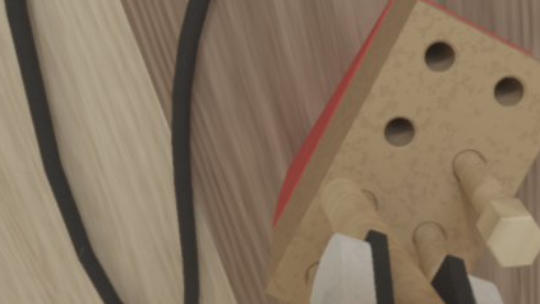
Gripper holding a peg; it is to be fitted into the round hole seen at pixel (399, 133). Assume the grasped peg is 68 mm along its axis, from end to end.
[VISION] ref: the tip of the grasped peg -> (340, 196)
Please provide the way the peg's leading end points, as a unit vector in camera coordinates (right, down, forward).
[-0.18, 0.01, 0.98]

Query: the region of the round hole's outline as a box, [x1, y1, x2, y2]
[384, 118, 415, 148]

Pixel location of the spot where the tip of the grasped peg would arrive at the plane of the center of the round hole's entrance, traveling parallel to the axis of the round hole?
(335, 130)

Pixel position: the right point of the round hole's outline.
(414, 129)

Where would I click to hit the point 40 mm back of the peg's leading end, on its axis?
(390, 282)

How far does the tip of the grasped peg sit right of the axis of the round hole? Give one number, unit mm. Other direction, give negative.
-15.0

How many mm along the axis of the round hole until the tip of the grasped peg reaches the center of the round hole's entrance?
38.9 mm

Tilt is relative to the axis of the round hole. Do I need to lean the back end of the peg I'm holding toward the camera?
No.

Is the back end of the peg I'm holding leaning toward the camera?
Yes.

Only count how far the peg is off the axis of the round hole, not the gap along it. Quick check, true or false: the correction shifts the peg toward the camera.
False

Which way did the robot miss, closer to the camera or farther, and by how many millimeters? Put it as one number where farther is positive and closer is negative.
-4.4 mm

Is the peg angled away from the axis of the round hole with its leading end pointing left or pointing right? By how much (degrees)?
left, 9 degrees

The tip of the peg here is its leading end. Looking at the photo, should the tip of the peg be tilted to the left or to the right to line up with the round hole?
To the right.

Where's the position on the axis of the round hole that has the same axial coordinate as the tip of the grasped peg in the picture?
(425, 200)

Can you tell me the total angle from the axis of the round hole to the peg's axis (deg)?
11 degrees

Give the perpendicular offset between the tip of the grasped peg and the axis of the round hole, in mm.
15.6 mm
